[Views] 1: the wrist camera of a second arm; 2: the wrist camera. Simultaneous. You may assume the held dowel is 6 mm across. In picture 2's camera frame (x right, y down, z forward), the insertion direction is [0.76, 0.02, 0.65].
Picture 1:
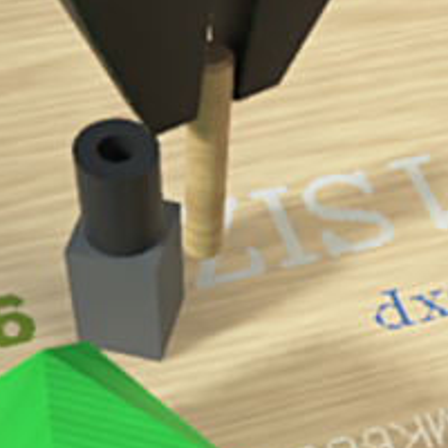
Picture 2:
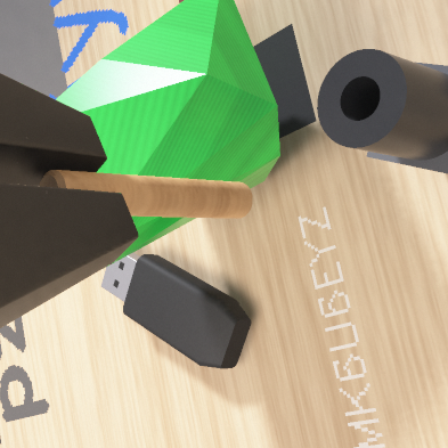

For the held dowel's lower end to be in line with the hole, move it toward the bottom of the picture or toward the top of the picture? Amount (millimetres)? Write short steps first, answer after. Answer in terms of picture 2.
Tip at [241, 200], hole at [359, 98]
Gap along the axis ≈ 0.2 mm
Pushed straight in, it lands at [242, 200]
Its miss has a component of 120.0 px toward the bottom of the picture
Scale that way ≈ 6.52 px/mm
Offset = 120.0 / 6.52 = 18.4 mm
Answer: up, 18.4 mm
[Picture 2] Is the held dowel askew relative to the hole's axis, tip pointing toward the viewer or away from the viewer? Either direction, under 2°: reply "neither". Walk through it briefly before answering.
If it were straight, the held dowel would be seen about 39° from end-on
It's seen about 40° from end-on
Its rear end leans 40 - 39 = 1° away from the viewer, so its tip points toward the viewer
Answer: neither
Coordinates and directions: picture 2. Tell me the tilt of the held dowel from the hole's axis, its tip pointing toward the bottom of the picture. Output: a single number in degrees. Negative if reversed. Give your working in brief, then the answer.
Tip at [241, 200]
20 mm back along its center line: [154, 196]
If it were straight, that would be at [156, 192]
The difference has a component of 4.9 px toward the bottom of the picture
At about 6.7 px/mm, that's 4.9 / 6.7 = 0.7 mm
Its rear end leans asin(0.7 / 20) = 2° that way, so its tip points toward the top of the picture
Answer: -2
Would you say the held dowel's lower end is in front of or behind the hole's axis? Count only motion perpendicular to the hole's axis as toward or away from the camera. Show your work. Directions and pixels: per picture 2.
Picture 2: tip at [241, 200], hole at [359, 98]
Picture 1: tip at [203, 247], hole at [116, 148]
Let g be the gap along the axis, d the offset away from picture 2's camera, and s the offset downward in picture 2
s ≈ 18.4 mm
In picture 2 it looks 12.6 mm out along the axis: 0.54 g + 0.83 d - 0.11 s = 12.6
In picture 1 it looks -15.8 mm out along the axis: 0.7 g - 0.67 d - 0.23 s = -15.8
Solving: g = 0.2 mm, d = 17.5 mm
Answer: behind
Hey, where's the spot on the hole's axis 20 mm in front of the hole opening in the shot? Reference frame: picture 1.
[107, 53]
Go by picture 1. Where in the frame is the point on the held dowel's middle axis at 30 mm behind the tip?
[208, 107]
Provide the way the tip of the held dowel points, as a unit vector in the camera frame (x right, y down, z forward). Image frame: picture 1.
[-0.13, 0.54, 0.83]
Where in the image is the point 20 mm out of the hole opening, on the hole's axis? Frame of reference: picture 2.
[276, 76]
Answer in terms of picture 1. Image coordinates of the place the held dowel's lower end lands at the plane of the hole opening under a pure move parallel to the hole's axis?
[203, 248]
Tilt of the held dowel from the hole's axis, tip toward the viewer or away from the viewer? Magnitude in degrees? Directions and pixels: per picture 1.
away, 1°
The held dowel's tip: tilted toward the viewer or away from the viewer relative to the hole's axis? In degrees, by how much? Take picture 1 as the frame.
away, 1°
